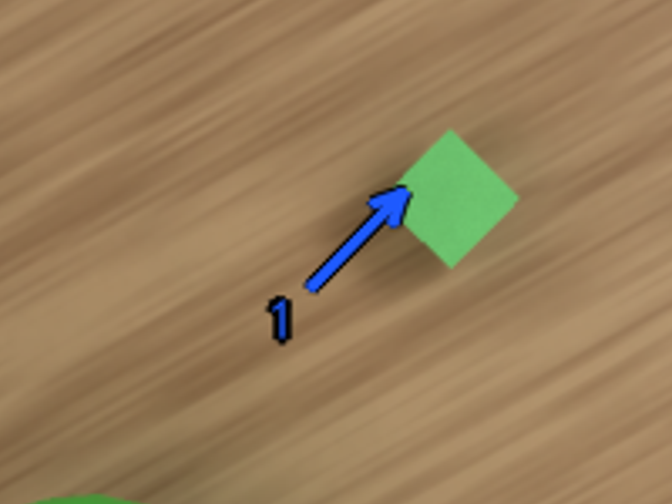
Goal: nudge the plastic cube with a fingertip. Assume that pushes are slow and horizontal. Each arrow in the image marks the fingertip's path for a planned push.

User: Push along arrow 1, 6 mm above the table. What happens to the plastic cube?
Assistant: It slides, and turns clockwise by about 30° (seen from above).
